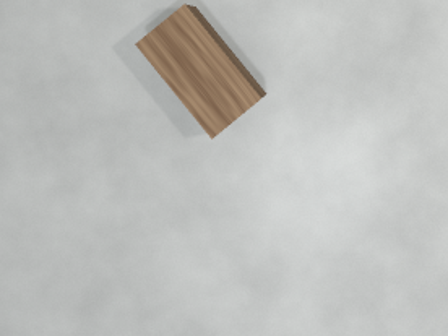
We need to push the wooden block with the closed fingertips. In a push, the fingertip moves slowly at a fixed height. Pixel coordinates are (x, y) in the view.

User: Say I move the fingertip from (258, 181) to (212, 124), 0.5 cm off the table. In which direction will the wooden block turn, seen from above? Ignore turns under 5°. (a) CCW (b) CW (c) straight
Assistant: b
